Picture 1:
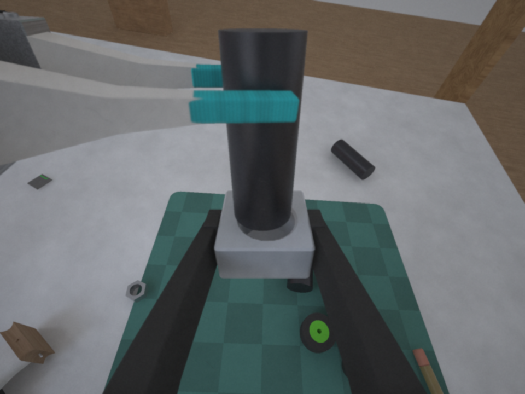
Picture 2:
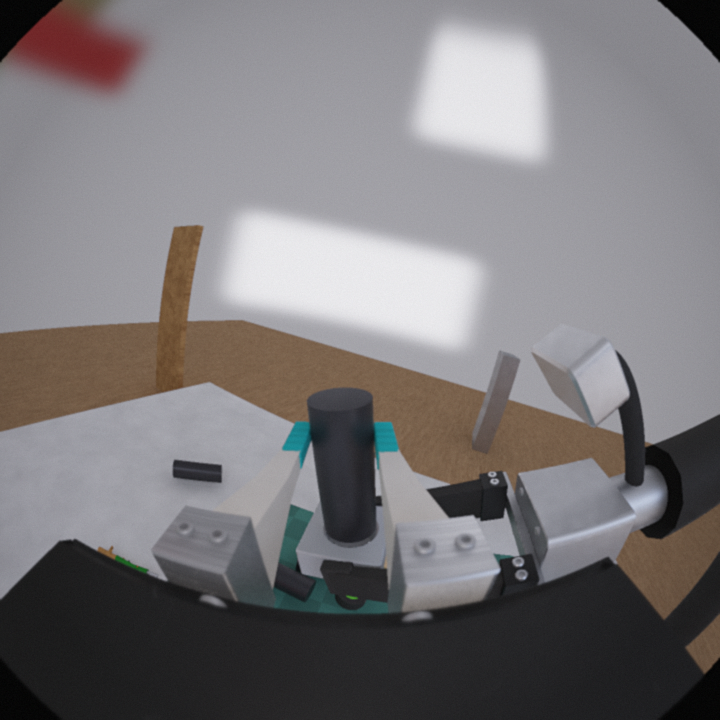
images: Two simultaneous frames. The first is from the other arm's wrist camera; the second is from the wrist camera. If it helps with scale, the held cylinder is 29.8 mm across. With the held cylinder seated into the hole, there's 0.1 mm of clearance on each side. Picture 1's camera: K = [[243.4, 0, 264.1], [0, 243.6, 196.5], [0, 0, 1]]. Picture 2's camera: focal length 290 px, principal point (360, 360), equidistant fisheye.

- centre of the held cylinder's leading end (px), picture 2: (350, 524)
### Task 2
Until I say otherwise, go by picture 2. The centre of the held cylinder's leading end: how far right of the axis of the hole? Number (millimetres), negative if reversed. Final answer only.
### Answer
0
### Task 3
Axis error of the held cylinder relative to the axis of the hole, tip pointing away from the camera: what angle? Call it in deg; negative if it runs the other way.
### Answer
-1
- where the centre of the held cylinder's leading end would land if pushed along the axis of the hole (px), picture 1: (262, 218)
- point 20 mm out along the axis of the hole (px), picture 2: (349, 503)
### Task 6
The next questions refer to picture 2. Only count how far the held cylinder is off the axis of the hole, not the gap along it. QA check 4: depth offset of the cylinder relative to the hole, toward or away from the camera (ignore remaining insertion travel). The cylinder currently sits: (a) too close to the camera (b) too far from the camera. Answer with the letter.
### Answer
a
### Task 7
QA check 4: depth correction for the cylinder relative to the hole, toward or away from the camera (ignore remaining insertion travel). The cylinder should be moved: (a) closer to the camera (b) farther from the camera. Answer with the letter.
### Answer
b
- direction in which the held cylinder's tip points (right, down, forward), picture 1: [-0.01, 0.80, 0.59]
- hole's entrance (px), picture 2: (350, 527)
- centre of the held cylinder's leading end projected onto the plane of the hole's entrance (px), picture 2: (350, 530)
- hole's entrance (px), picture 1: (267, 218)
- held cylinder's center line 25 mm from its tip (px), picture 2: (347, 491)
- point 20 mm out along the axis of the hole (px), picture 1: (267, 188)
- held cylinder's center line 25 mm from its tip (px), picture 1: (262, 169)
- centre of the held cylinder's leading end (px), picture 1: (262, 211)
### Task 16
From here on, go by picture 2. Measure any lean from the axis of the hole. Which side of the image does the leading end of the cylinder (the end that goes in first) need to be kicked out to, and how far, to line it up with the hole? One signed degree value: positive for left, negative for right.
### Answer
2°
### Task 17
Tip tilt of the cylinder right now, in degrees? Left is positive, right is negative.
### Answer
-2°
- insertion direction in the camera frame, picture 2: [0.02, 0.97, 0.24]
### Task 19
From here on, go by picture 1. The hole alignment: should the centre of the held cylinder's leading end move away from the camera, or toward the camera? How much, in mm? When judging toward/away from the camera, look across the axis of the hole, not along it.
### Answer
0 mm
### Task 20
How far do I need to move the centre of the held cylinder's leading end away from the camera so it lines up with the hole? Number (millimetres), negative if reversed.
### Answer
0
